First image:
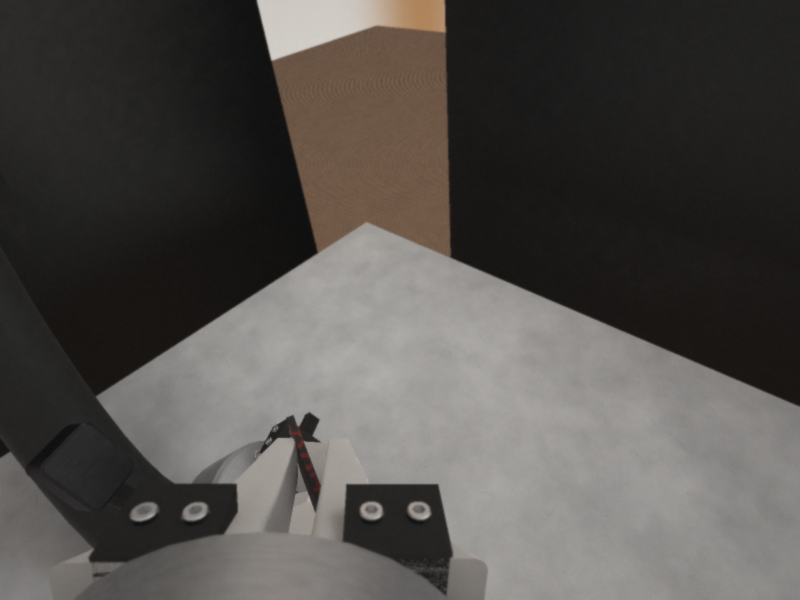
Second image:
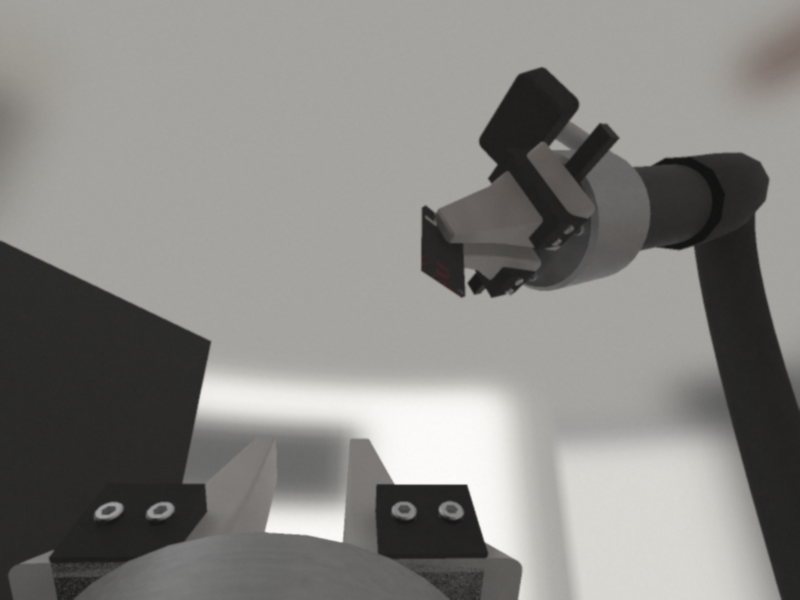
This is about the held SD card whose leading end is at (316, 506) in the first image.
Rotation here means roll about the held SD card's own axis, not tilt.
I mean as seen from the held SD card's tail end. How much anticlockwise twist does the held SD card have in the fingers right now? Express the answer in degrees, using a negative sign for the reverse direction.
25
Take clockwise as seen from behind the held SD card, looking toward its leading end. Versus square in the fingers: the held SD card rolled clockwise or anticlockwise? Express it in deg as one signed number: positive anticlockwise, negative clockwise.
25
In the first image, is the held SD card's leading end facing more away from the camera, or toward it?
Away
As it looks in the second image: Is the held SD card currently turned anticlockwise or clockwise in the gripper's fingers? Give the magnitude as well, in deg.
Clockwise, 25°
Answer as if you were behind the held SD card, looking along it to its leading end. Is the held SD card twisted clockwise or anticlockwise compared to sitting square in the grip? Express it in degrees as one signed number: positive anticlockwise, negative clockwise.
25
